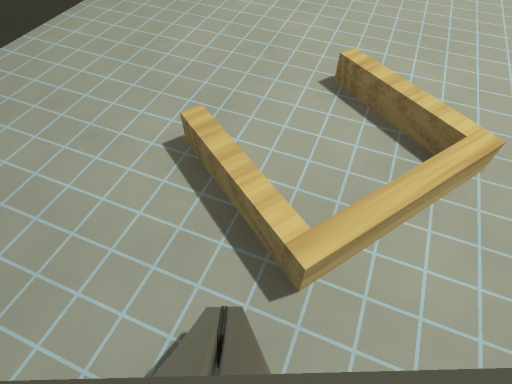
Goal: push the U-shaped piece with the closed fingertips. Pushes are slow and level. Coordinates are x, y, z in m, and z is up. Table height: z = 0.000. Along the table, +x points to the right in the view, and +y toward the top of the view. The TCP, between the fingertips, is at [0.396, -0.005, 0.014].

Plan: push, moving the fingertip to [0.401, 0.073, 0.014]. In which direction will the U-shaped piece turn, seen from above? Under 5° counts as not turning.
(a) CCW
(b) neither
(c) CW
c
